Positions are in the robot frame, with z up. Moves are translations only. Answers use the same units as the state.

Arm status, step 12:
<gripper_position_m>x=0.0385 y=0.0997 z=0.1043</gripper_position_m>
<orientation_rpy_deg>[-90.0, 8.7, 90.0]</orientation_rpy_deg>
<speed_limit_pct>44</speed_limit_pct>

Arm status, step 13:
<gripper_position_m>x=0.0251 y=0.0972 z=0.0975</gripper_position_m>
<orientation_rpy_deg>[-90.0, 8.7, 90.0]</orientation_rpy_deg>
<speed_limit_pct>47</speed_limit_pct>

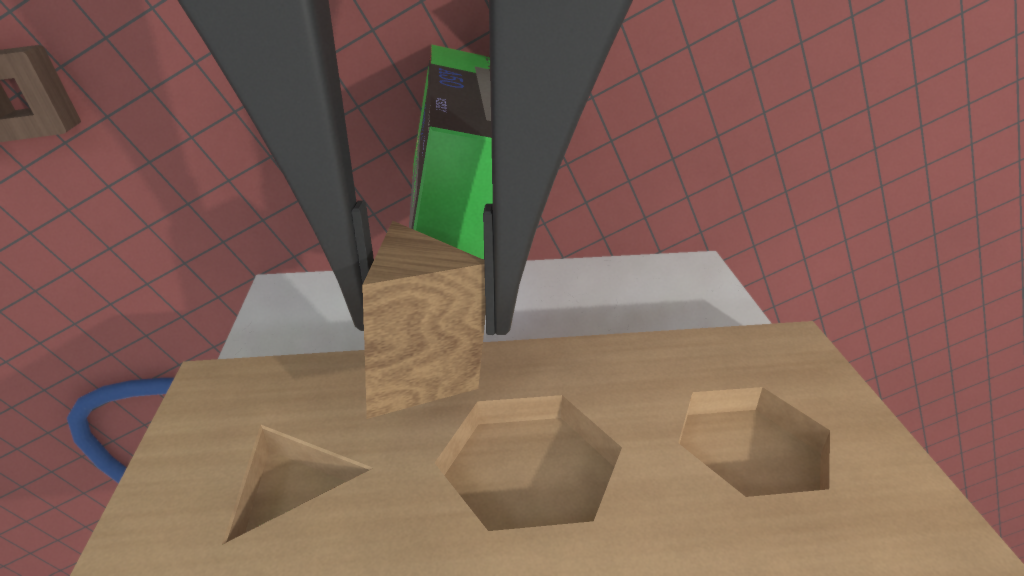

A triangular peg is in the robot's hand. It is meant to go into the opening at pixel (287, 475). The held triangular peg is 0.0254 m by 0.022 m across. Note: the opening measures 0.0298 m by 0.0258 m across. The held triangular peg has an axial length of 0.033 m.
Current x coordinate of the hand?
0.0251

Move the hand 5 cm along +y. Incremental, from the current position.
x=0.0000 y=0.0500 z=0.0000

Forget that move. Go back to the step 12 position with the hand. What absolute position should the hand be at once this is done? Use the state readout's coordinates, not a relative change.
x=0.0385 y=0.0997 z=0.1043
